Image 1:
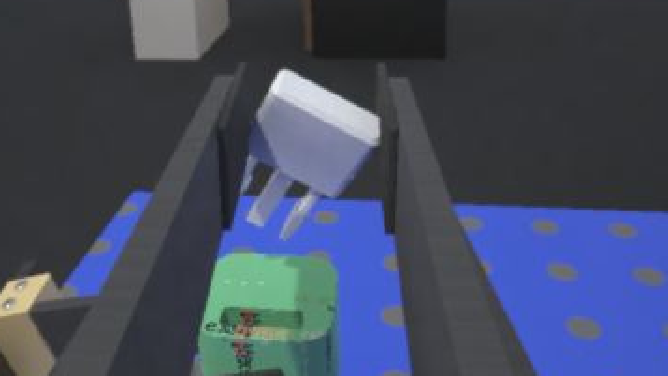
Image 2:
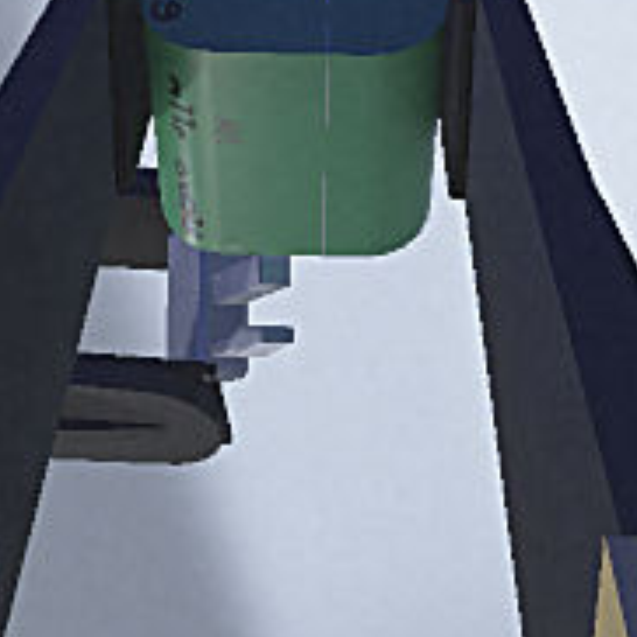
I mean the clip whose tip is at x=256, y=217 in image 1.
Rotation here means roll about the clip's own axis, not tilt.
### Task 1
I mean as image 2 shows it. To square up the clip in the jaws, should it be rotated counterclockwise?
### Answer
no
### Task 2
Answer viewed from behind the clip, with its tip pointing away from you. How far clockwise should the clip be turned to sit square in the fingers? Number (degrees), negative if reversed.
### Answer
-17
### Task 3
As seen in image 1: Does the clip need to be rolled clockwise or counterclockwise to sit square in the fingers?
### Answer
counterclockwise
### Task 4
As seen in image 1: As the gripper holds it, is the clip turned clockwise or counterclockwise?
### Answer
clockwise
